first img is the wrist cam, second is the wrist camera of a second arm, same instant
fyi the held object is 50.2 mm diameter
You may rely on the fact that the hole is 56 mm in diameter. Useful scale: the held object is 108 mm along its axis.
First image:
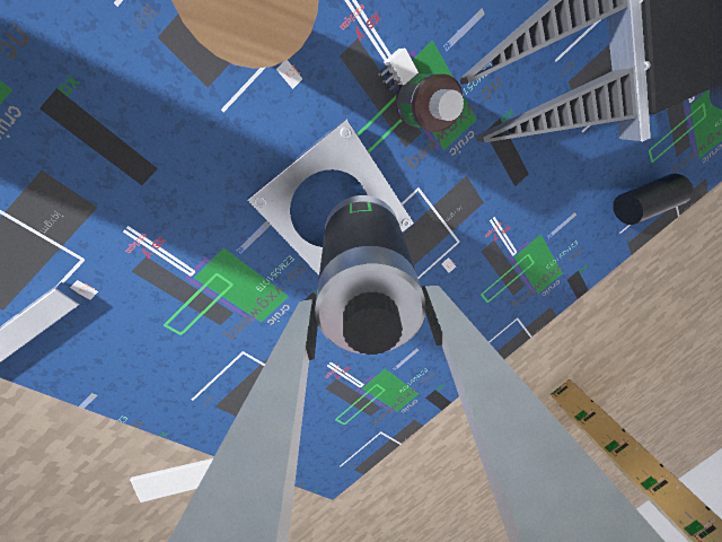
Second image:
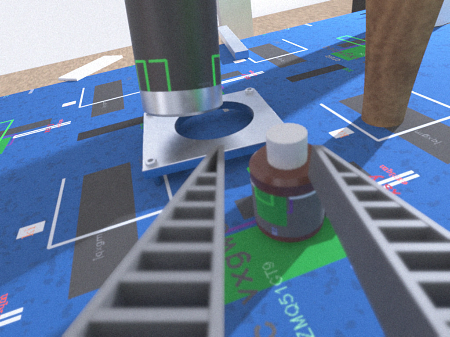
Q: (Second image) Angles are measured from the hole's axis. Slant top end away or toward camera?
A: toward
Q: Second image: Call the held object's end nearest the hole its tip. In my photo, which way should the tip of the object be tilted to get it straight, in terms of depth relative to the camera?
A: Away from the camera
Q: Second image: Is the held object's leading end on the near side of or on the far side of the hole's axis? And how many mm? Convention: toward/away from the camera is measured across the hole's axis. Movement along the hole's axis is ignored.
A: near side, 10 mm
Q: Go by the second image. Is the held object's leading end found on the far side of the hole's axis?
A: no
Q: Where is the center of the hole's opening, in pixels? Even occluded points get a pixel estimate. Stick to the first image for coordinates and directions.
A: [330, 210]
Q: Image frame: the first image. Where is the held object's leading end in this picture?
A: [361, 230]
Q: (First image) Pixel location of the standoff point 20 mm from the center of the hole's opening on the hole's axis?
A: [337, 220]
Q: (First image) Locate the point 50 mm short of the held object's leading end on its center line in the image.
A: [365, 265]
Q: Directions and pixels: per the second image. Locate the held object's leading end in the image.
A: [183, 108]
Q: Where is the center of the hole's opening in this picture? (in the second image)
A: [213, 118]
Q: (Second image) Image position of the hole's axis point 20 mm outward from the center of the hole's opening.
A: [208, 91]
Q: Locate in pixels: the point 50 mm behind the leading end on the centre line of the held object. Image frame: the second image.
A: [173, 21]
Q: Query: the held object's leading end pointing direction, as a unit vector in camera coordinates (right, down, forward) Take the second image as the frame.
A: [0.06, 0.92, 0.39]
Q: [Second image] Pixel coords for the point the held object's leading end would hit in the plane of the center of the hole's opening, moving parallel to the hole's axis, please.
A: [189, 130]
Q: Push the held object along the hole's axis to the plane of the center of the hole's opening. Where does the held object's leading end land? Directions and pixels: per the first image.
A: [355, 222]
